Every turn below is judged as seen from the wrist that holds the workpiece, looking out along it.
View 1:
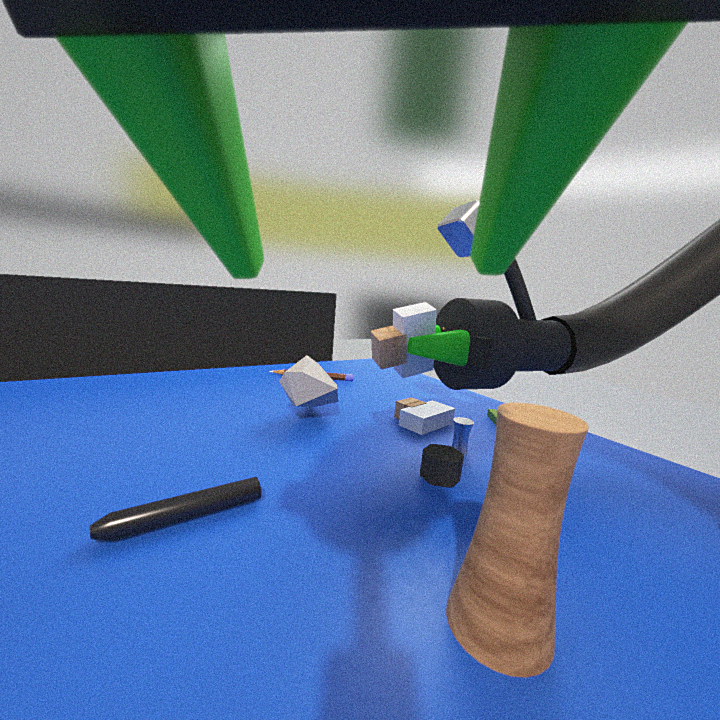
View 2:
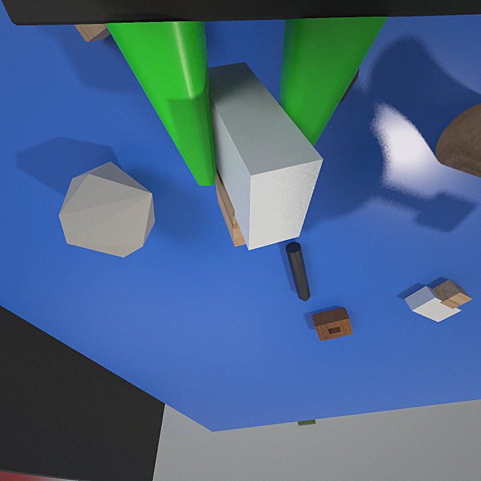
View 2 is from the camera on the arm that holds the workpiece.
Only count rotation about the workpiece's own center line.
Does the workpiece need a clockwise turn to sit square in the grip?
Yes
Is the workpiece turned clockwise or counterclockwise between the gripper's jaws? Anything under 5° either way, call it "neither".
Counterclockwise
